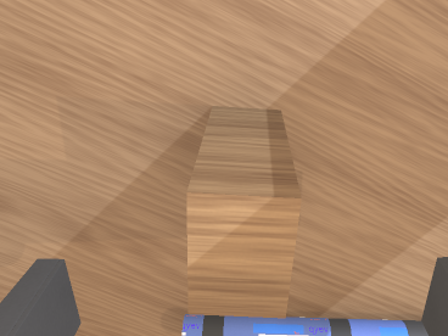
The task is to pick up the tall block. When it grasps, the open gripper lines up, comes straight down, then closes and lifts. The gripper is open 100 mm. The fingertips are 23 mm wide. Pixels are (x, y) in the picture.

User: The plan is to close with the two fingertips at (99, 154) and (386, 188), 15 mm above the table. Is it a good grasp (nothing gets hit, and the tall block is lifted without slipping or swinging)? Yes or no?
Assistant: Yes
